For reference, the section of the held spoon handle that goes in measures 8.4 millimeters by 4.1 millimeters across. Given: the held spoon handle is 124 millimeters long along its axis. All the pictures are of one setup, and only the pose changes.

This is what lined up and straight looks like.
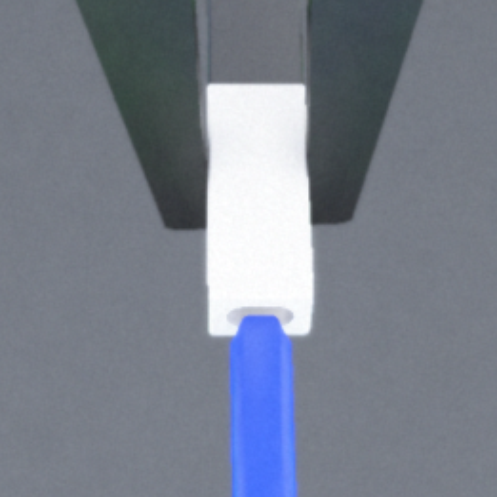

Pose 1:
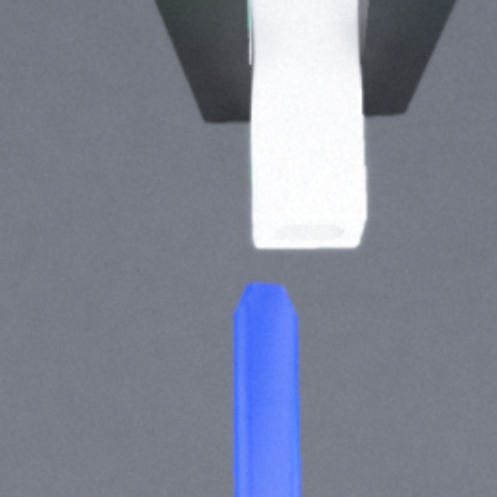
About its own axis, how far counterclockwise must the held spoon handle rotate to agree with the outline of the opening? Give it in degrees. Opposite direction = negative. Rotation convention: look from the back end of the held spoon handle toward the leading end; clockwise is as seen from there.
+12

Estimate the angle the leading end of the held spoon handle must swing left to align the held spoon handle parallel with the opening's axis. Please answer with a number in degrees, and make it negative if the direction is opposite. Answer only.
+1

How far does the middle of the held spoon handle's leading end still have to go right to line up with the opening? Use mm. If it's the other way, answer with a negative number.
+5.9

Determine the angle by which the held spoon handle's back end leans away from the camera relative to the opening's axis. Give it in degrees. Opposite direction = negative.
-3

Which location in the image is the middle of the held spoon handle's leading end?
(265, 287)

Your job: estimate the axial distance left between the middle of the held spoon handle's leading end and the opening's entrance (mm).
7.4 mm

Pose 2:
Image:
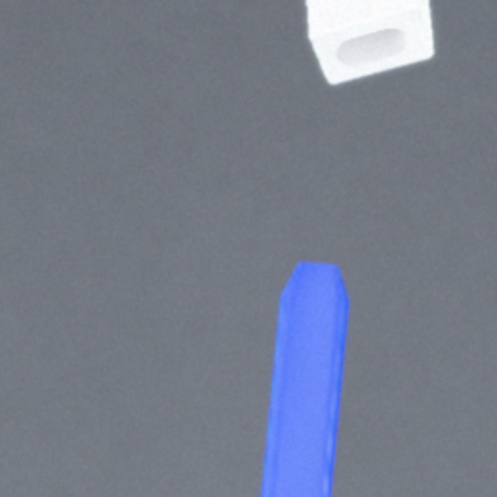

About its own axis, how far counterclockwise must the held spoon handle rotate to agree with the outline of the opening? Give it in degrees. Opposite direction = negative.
+18

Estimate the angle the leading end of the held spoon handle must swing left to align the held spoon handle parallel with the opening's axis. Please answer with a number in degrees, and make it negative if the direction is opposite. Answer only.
+9

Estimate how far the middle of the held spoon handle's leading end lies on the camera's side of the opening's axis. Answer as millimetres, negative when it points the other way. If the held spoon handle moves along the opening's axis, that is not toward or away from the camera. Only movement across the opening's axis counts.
-2.0

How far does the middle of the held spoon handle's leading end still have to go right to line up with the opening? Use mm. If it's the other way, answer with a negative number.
+8.4

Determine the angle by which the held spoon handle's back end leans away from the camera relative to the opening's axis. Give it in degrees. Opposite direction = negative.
+16

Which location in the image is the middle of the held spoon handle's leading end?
(318, 266)

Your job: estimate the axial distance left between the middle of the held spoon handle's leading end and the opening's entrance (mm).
30.3 mm

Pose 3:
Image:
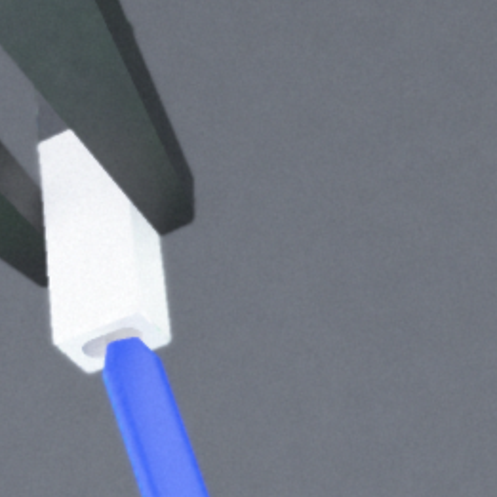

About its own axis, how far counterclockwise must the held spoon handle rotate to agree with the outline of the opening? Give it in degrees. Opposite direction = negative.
+31

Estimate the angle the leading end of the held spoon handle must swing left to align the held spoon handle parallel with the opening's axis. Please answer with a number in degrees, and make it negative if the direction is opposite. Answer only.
-11

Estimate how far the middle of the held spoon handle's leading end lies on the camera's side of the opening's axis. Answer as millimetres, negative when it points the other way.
+3.2

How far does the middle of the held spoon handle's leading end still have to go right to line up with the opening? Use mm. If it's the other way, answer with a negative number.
-1.5

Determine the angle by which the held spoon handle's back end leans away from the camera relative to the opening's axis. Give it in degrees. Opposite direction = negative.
+1

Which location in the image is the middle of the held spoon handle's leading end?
(123, 344)

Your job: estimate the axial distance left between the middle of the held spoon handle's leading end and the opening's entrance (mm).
2.5 mm

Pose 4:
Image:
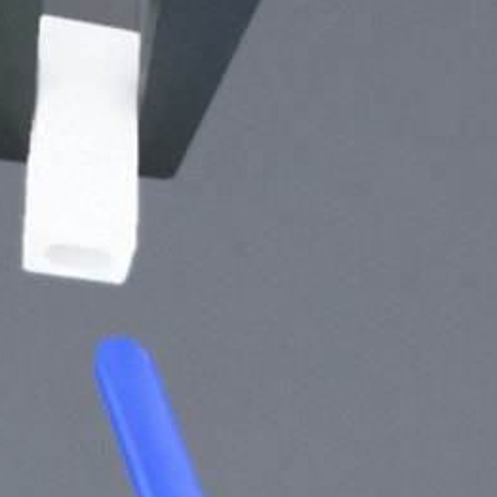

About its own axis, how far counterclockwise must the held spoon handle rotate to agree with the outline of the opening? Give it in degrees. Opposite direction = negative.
+2

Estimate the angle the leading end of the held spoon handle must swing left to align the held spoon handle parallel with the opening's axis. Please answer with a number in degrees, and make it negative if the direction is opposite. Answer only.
-18

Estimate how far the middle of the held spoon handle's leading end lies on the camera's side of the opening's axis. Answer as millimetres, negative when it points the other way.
-5.9

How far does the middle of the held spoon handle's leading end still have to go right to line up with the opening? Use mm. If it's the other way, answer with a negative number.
-5.3

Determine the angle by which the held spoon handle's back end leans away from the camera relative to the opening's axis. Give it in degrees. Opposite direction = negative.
-3

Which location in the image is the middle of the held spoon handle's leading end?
(114, 344)

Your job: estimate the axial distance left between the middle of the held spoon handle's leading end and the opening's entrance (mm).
9.6 mm

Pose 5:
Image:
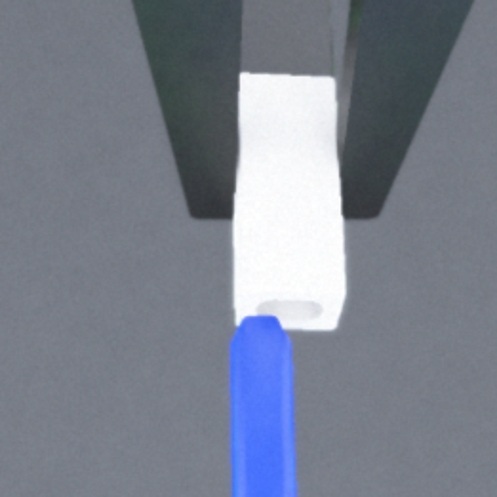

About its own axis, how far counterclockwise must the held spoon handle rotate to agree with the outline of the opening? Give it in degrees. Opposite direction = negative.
-4

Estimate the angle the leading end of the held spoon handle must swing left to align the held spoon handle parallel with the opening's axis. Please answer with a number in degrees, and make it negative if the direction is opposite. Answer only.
0

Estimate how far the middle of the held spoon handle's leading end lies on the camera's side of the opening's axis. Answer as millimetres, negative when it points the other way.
-1.9

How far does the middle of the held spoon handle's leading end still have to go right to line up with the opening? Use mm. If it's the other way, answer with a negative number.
+4.1

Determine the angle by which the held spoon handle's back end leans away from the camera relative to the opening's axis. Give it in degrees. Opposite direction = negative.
0

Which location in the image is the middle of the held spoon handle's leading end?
(260, 320)

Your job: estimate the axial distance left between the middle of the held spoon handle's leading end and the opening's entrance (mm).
0.1 mm

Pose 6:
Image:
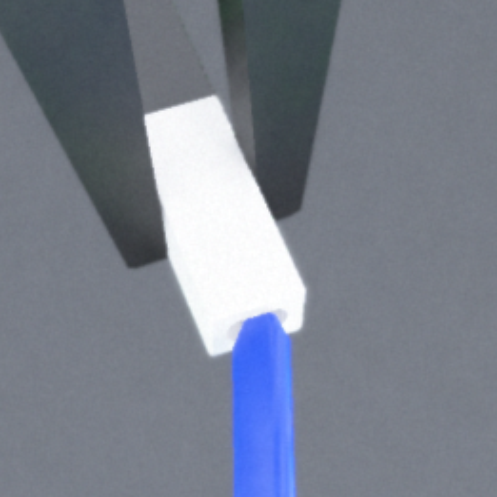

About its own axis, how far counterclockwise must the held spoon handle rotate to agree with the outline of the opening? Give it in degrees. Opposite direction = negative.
-28

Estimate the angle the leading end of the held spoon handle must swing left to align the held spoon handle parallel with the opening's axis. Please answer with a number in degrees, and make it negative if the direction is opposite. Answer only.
+19

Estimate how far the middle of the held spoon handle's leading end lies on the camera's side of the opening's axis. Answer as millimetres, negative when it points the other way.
+2.4

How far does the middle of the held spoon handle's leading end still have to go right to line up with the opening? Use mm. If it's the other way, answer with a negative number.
-0.7

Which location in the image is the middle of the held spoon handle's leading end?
(260, 320)

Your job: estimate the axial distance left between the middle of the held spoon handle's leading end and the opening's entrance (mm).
0.9 mm
